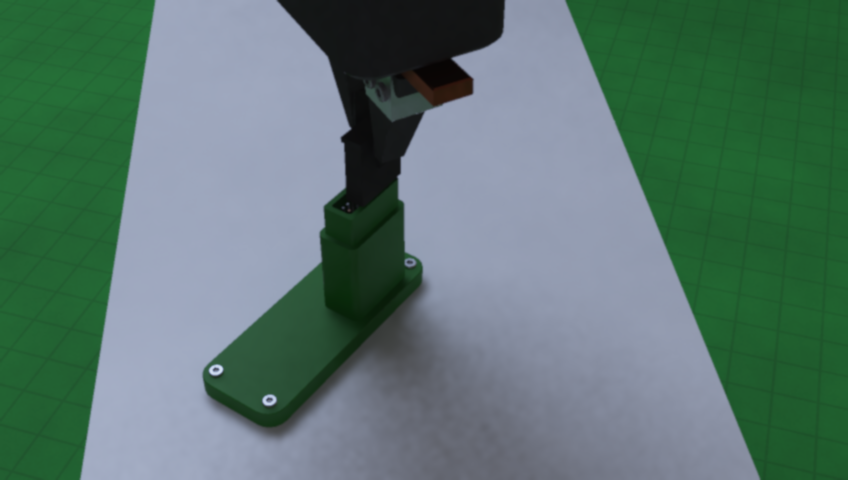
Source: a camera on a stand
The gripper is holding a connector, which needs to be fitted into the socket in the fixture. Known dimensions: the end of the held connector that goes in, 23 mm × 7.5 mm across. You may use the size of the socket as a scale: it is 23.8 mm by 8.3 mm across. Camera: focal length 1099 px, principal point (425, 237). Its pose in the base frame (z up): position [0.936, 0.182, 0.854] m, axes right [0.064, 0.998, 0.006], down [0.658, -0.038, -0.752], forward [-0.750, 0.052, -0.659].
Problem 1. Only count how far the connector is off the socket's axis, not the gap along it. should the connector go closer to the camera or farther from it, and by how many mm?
closer to the camera, 3 mm
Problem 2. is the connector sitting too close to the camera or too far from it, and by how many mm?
too far from the camera, 3 mm
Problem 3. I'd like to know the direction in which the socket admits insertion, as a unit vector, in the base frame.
[0.00, 0.00, -1.00]
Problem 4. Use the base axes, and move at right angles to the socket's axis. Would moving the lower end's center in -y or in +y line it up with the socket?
-y
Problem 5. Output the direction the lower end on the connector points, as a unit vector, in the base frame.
[-0.01, -0.01, -1.00]
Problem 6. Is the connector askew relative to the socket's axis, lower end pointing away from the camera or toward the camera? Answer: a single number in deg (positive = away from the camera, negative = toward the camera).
0
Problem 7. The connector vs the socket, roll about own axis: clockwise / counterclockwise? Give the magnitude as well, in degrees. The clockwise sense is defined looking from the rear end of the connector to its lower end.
0°
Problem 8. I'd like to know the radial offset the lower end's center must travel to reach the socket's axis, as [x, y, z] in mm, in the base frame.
[2.7, -4.4, 0.0]
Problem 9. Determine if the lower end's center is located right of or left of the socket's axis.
right
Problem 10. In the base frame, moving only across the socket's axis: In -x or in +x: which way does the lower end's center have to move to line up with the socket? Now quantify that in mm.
3 mm +x
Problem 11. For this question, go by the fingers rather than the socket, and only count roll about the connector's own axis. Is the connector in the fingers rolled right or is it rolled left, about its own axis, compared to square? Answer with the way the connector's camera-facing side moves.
right
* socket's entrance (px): (361, 192)
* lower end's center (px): (374, 186)
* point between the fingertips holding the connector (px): (376, 142)
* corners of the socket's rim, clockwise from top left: (330, 206), (372, 170), (391, 178), (350, 215)
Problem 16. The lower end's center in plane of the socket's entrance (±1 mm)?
yes
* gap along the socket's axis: 0 mm
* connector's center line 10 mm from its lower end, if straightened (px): (373, 163)
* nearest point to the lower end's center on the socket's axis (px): (361, 191)
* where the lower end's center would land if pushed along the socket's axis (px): (374, 187)
